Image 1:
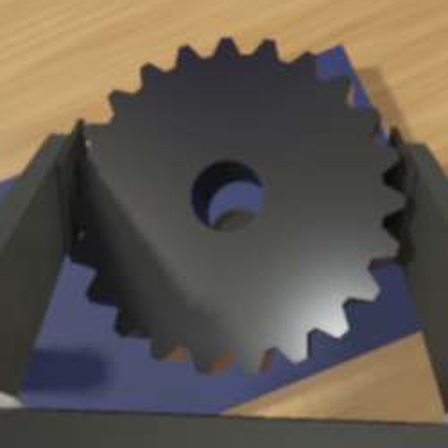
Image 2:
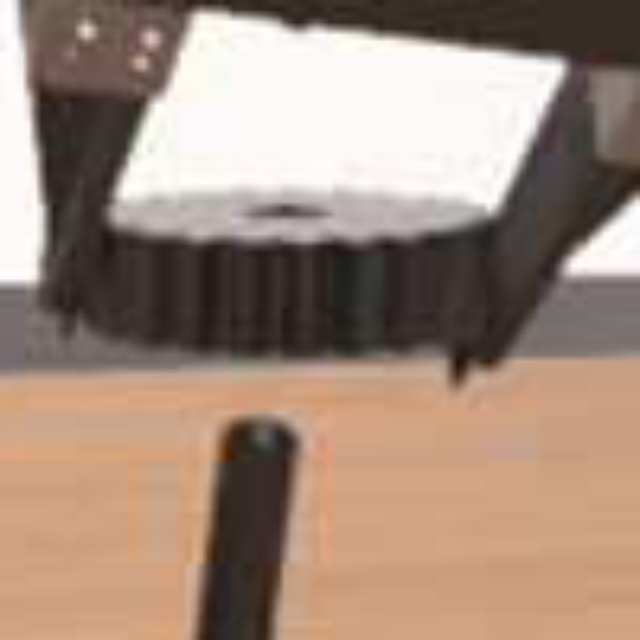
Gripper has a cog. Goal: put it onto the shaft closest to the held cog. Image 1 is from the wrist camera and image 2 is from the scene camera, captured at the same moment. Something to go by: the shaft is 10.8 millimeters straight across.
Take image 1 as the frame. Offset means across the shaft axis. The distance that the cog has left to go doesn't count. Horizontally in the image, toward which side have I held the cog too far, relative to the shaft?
The right.
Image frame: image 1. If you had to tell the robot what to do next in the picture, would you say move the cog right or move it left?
I'd say move it left.
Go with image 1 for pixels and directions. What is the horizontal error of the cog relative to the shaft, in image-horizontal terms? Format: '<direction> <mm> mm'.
right 1.3 mm
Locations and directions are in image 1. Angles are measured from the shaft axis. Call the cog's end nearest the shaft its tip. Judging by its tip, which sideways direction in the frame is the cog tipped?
Right
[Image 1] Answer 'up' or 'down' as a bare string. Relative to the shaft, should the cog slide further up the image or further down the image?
down
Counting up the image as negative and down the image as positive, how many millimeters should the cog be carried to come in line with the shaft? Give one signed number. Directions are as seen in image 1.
+1.8 mm
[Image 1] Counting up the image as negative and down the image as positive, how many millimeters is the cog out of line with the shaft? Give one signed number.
-1.8 mm
